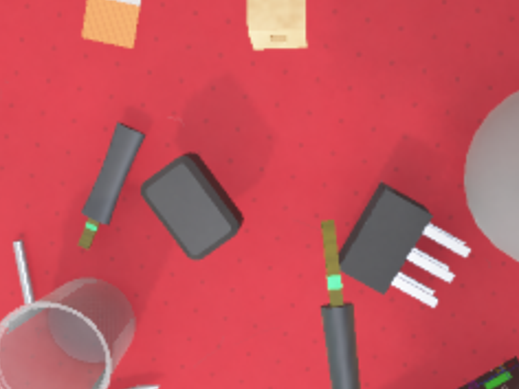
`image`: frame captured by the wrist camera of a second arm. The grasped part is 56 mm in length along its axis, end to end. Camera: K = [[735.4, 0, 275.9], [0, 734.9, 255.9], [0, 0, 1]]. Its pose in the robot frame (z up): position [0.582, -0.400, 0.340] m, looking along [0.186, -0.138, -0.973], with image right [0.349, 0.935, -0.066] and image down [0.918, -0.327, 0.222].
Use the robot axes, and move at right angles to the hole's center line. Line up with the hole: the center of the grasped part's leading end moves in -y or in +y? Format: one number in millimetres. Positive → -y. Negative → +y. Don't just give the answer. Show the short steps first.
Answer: Move right ≈ -7.4 mm, along [0.32, 0.95, -0.03]
Move away from the camera ≈ 0.7 mm, along [0.16, -0.09, -0.98]
y: -7.4 × 0.95 + 0.7 × -0.09 = -7.1 mm
Answer: 7.1
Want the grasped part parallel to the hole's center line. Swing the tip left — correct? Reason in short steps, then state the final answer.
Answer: Tip at x=327, y=221
20 mm back along its center line: x=341, y=342
If it were straight, that would be at x=329, y=342
The difference has a component of 11.2 px right
At about 6.12 px/mm, that's 11.2 / 6.12 = 1.8 mm
Its rear end leans asin(1.8 / 20) = 5° that way, so its tip points left
Answer: no
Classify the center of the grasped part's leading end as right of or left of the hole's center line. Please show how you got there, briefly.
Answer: Tip at x=327, y=221, hole at x=278, y=39
Gap along the axis ≈ 29.7 mm
Pushed straight in, it lands at x=324, y=37
Its miss has a component of 45.7 px right
Scale that way ≈ 6.17 px/mm
Offset = 45.7 / 6.17 = 7.4 mm
Answer: right
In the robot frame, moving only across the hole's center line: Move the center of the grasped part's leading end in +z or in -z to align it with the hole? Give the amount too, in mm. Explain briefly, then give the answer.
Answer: Move right ≈ -7.4 mm, along [0.32, 0.95, -0.03]
Move away from the camera ≈ 0.7 mm, along [0.16, -0.09, -0.98]
z: -7.4 × -0.03 + 0.7 × -0.98 = -0.5 mm
Answer: -z, 0.5 mm
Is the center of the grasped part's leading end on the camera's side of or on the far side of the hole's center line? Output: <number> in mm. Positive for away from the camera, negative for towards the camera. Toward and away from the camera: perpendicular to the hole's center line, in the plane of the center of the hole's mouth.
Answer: -0.7
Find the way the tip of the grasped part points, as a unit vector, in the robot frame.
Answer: [-0.95, 0.22, -0.22]
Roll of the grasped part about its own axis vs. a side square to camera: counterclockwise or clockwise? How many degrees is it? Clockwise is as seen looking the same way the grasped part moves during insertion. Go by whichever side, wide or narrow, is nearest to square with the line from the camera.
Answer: Hard to tell from this view: probably between 28° clockwise and 6° counterclockwise. A closer look or another angle would help.
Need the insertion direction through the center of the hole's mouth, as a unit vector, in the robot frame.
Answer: [-0.93, 0.31, -0.18]
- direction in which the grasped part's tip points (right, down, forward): [-0.11, -0.99, 0.01]
